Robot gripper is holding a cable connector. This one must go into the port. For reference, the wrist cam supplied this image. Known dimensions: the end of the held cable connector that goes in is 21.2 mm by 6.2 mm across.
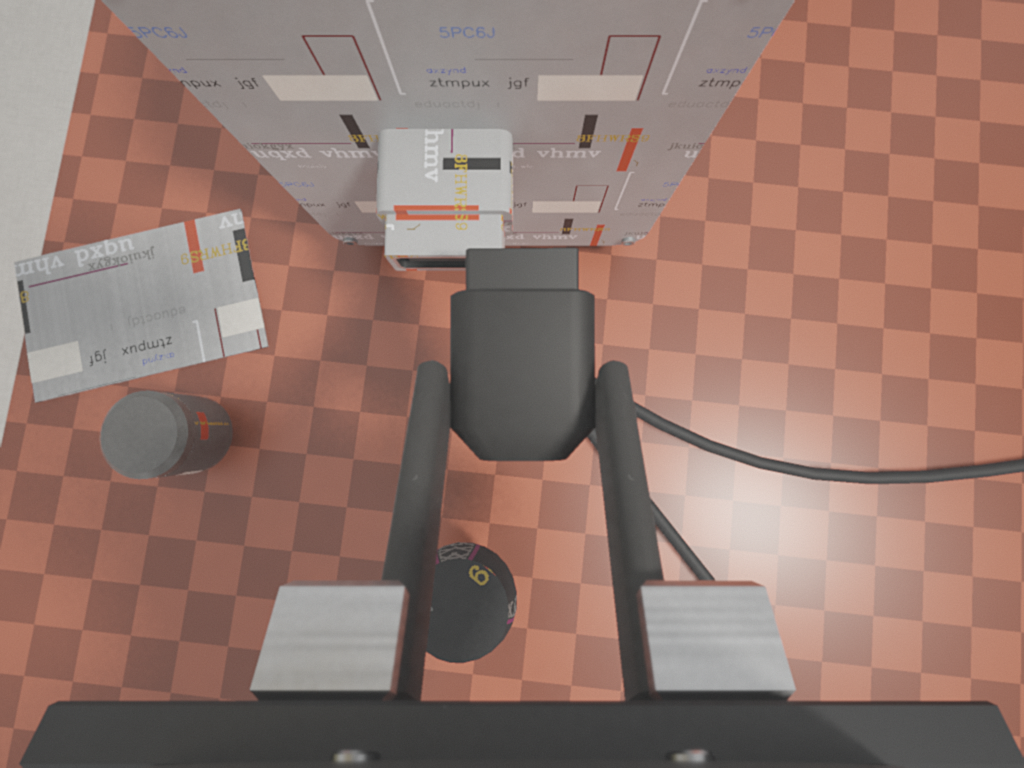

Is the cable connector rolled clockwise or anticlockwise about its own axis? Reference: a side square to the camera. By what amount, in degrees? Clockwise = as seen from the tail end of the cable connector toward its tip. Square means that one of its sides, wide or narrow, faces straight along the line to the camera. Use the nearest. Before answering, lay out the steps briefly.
Across its tip, its midline runs from (466, 252) to (577, 251)
Square to the camera, that would run from (466, 252) to (577, 251)
So it's rolled about 0°
Answer: 0°
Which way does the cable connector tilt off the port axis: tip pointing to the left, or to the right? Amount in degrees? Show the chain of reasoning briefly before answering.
Tip at (522, 251)
30 mm back along its center line: (522, 409)
If it were straight, that would be at (522, 409)
The difference has a component of 1.8 px to the right
At about 5.31 px/mm, that's 1.8 / 5.31 = 0.3 mm
Its tail end leans asin(0.3 / 30) = 1° that way, so its tip points to the left
Answer: left, 1°
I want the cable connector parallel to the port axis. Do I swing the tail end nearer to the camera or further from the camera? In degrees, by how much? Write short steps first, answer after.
Tip at (522, 251)
30 mm back along its center line: (522, 409)
If it were straight, that would be at (522, 409)
The difference has a component of 1.4 px further from the camera
At about 0.51 px/mm, that's 1.4 / 0.51 = 2.7 mm
Its tail end leans asin(2.7 / 30) = 5° that way, so its tip points nearer to the camera
Answer: nearer, 5°
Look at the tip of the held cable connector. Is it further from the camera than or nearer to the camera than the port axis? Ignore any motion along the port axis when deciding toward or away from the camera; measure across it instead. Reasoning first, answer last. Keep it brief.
Tip at (522, 251), port at (446, 263)
Gap along the axis ≈ 3.6 mm
Pushed straight in, it lands at (522, 233)
Its miss has a component of 31.5 px nearer to the camera
Scale that way ≈ 1.73 px/mm
Offset = 31.5 / 1.73 = 18.2 mm
Answer: nearer
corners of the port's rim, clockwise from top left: (394, 257), (494, 257), (495, 267), (402, 267)
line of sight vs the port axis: 71°
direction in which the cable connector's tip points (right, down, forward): [0.00, -1.00, 0.01]
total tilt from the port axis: 5°
